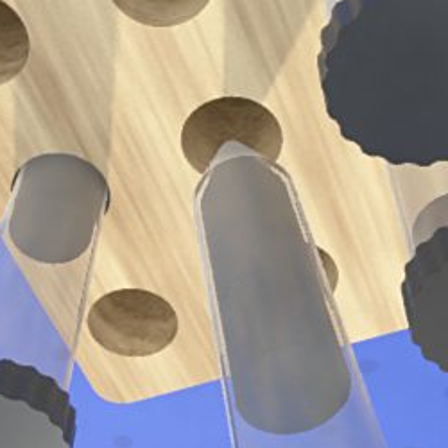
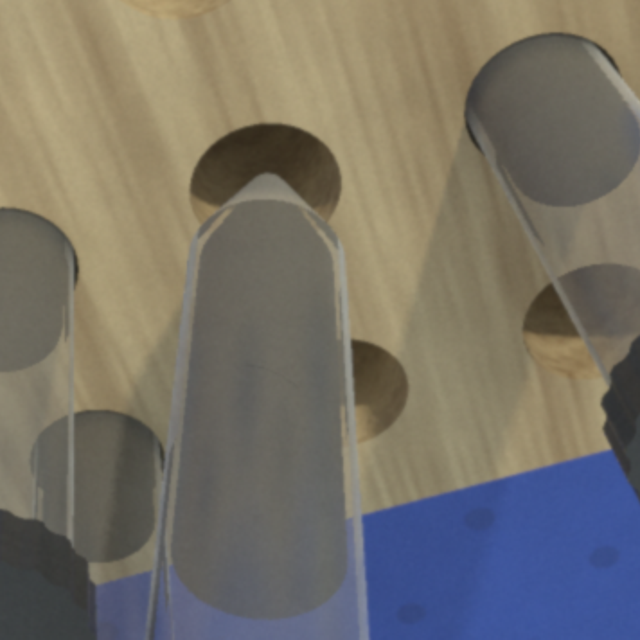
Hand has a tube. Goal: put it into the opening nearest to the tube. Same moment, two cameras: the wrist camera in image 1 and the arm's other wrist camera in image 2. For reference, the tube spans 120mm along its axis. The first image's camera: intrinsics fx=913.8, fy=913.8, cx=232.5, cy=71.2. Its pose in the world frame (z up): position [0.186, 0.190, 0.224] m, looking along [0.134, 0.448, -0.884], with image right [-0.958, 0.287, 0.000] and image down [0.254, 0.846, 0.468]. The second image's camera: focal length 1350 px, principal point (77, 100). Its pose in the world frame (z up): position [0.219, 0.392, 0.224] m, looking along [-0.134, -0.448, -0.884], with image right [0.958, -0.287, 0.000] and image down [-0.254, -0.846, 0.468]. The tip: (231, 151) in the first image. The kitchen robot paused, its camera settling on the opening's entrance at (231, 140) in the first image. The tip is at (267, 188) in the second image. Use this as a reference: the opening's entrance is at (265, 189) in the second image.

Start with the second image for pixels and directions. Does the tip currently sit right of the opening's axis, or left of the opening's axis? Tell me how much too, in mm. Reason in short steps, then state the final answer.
Tip at (267, 188), opening at (265, 189)
Gap along the axis ≈ 1.9 mm
Pushed straight in, it lands at (266, 181)
Its miss has a component of 2.5 px right
Scale that way ≈ 7.14 px/mm
Offset = 2.5 / 7.14 = 0.4 mm
Answer: Right, 0.4 mm
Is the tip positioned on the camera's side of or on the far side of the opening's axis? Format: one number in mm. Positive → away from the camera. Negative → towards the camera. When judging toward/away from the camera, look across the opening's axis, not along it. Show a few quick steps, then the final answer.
The second image: tip at (267, 188), opening at (265, 189)
The first image: tip at (231, 151), opening at (231, 140)
Let g be the gap along the axis, d the offset away from the second image's camera, and s the offset to the right in the second image
s ≈ 0.4 mm
In the second image it looks 0.0 mm out along the axis: 0.54 g + 0.84 d = 0.0
In the first image it looks 2.1 mm out along the axis: 0.53 g - 0.82 d + 0.22 s = 2.1
Solving: g = 1.9 mm, d = -1.2 mm
Answer: -1.2
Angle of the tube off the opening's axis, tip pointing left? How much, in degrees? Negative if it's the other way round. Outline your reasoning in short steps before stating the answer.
Tip at (267, 188)
50 mm back along its center line: (261, 439)
If it were straight, that would be at (326, 434)
The difference has a component of 64.1 px left
At about 9.38 px/mm, that's 64.1 / 9.38 = 6.8 mm
Its rear end leans asin(6.8 / 50) = 8° that way, so its tip points right
Answer: -8
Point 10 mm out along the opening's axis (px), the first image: (231, 167)
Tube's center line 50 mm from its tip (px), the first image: (273, 313)
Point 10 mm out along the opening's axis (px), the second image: (274, 228)
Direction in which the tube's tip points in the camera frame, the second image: [0.14, -0.48, 0.87]
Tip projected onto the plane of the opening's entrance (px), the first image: (231, 146)
